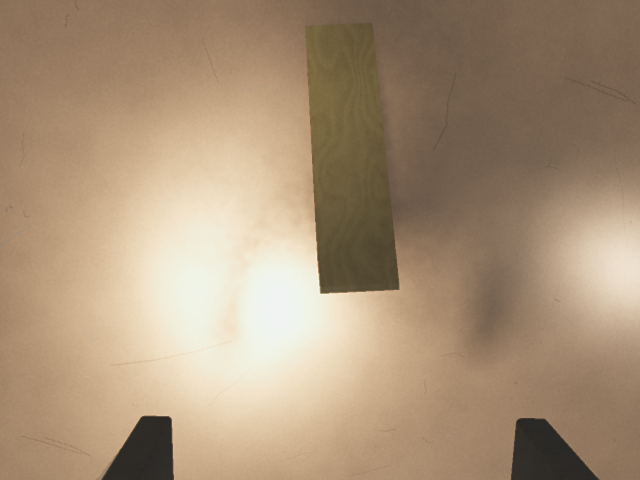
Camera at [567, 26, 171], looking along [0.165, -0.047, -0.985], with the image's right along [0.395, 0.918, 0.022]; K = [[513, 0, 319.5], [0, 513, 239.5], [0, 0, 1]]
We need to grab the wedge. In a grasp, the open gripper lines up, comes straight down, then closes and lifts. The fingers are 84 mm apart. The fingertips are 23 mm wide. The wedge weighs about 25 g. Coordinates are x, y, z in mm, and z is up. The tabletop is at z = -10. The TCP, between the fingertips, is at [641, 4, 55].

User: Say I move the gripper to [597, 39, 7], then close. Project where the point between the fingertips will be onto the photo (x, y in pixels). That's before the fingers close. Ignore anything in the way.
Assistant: [383, 223]

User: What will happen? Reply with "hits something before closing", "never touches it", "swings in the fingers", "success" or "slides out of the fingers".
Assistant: success
